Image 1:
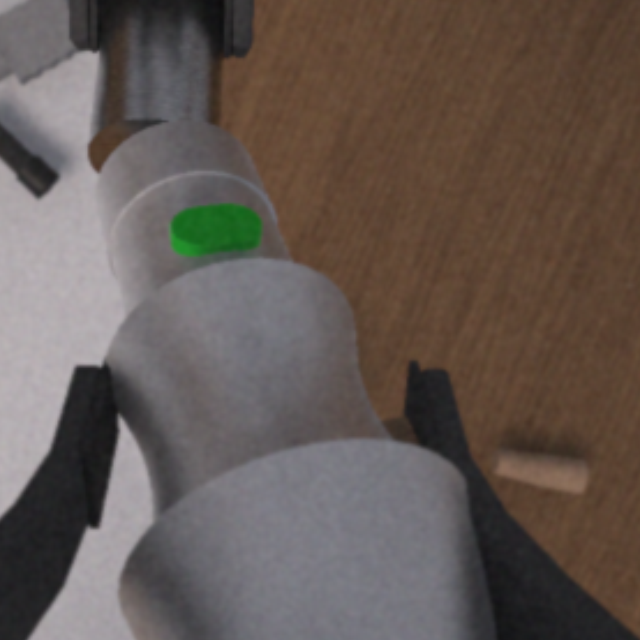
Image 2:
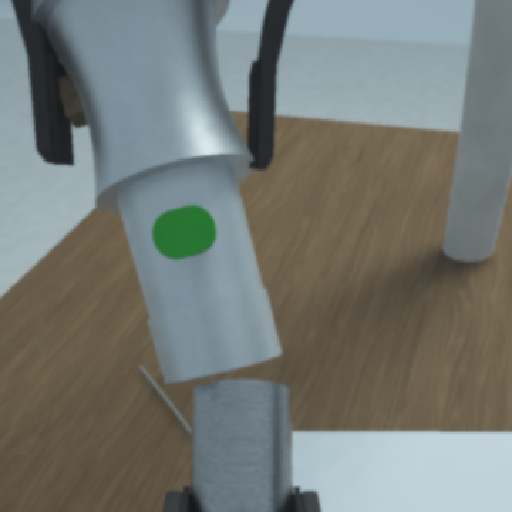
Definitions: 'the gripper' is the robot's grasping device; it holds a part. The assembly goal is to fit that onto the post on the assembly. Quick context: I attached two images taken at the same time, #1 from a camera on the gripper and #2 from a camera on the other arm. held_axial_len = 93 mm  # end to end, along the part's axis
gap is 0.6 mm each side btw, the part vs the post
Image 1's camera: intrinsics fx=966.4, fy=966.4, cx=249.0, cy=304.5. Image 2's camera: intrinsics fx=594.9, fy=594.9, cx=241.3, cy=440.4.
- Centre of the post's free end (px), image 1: (153, 159)
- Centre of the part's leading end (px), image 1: (176, 190)
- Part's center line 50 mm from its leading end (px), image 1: (253, 419)
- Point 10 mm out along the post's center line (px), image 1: (149, 211)
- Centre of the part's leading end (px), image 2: (223, 369)
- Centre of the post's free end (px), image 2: (241, 393)
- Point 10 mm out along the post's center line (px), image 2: (241, 349)
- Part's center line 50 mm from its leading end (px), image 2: (161, 131)
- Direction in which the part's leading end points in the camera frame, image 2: [0.25, 0.95, 0.17]
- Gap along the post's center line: 0.6 cm
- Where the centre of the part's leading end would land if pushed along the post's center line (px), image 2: (223, 393)
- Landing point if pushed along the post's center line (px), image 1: (178, 161)

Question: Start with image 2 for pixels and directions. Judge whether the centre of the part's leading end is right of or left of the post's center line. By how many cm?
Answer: Left, 0.4 cm

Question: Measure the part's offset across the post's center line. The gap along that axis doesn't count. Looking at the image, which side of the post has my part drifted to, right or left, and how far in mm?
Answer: Left, 4 mm

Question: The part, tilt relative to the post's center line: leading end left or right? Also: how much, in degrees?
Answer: Right, 15°

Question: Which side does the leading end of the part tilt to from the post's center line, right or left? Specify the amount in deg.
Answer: Right, 15°

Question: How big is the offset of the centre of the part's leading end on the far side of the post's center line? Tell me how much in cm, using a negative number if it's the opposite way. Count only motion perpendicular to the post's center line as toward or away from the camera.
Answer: 0.0

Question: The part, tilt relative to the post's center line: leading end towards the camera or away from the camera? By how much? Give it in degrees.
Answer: Away, 21°

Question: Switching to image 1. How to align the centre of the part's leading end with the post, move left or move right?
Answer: Left

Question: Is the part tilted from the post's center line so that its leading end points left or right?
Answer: Left

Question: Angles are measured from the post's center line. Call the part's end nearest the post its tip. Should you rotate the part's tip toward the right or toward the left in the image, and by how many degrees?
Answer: Toward the right, 13°
